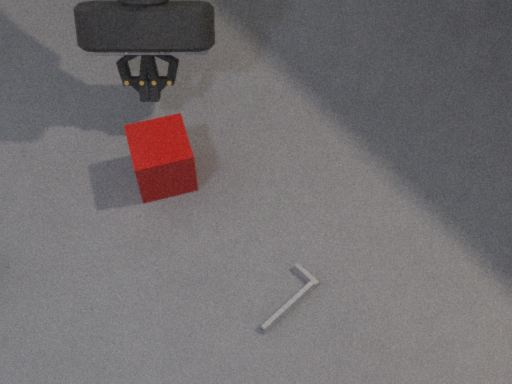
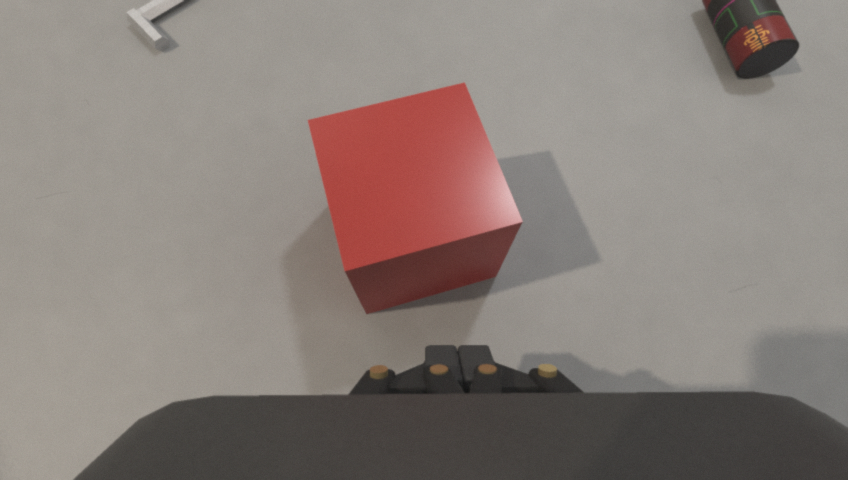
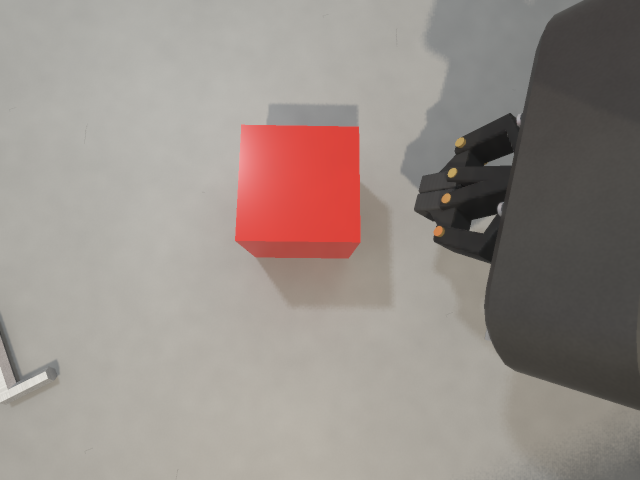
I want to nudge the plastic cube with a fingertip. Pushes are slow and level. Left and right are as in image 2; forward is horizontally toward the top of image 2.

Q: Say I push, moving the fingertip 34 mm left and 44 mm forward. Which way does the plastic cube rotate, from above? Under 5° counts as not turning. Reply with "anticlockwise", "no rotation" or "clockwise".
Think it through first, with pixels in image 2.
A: The push goes from (456, 368) to (351, 232).
In image 2, it goes mostly up.
The center of mass is at (412, 206). Projected to the push's height, it's at (410, 185).
The push's line passes left of the center of mass.
Pushing up, left of the center of mass, turns it clockwise.
Answer: clockwise
